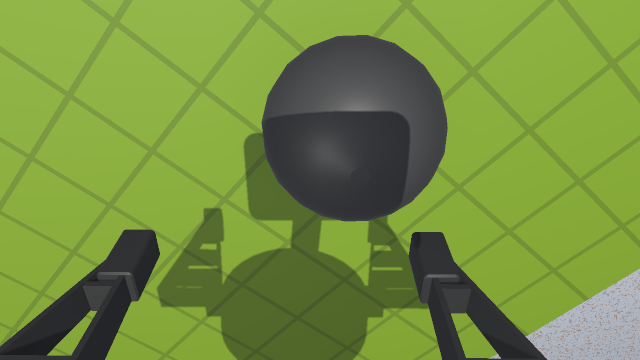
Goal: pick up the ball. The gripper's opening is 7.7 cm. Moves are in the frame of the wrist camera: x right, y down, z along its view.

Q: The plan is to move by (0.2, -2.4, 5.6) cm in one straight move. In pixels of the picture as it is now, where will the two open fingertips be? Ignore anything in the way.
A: (209, 169) and (387, 170)

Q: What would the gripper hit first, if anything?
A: The ball

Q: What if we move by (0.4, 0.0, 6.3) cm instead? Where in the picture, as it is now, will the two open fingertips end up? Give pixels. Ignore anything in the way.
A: (218, 222) and (390, 224)

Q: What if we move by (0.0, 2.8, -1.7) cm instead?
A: (134, 356) and (422, 358)
